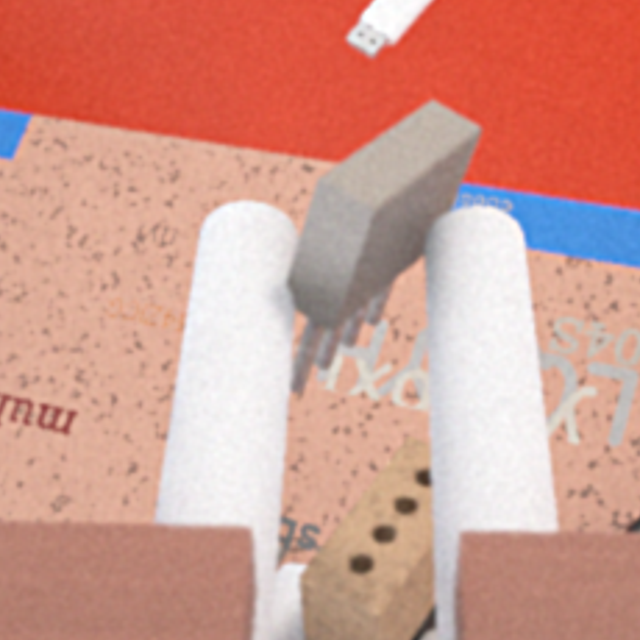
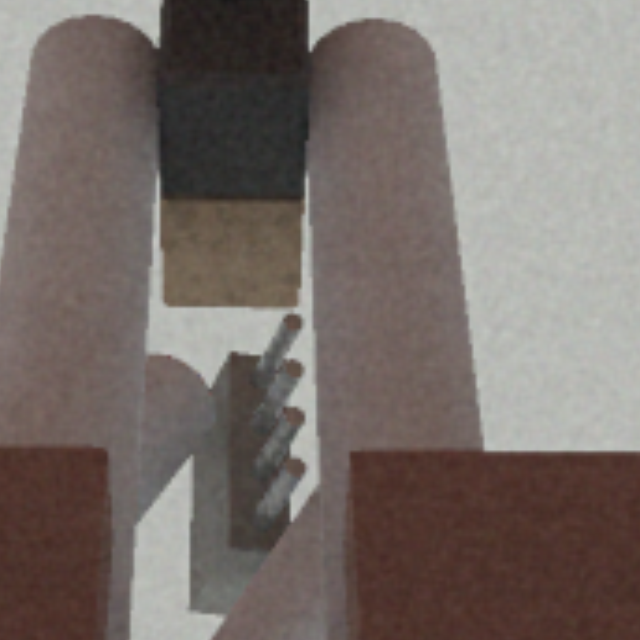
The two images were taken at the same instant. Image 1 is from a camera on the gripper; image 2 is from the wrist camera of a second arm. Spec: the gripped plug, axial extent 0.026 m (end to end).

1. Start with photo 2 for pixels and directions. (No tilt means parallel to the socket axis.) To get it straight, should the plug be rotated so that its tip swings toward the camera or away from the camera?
Away from the camera

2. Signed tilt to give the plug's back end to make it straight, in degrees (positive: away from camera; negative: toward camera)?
-8°

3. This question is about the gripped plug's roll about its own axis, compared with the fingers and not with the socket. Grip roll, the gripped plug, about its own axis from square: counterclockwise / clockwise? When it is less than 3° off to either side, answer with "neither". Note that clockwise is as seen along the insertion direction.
Clockwise

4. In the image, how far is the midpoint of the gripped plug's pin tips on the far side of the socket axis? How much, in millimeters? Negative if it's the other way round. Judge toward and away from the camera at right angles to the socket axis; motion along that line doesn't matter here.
-1.3

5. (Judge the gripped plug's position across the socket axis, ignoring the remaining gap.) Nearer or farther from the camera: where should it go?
farther

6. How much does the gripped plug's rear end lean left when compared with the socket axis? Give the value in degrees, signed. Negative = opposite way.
15

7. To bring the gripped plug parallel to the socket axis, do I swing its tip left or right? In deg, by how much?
15° left
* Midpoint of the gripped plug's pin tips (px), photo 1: (334, 352)
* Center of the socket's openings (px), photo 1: (394, 517)
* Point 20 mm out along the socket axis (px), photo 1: (391, 390)
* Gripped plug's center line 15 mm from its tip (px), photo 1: (373, 242)
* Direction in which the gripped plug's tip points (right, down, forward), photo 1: [-0.27, 0.73, 0.63]
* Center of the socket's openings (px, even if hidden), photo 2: (232, 194)
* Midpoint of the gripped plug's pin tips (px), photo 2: (294, 392)
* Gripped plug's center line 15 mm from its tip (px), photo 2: (249, 467)
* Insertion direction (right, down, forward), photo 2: [0.02, -0.73, -0.68]
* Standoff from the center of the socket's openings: 24.1 mm
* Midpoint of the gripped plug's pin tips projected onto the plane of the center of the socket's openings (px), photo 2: (303, 207)
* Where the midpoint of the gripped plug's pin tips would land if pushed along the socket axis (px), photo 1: (344, 507)

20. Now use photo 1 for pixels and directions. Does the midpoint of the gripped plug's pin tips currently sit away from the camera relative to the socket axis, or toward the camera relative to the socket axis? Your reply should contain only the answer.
Away

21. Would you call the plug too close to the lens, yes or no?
No
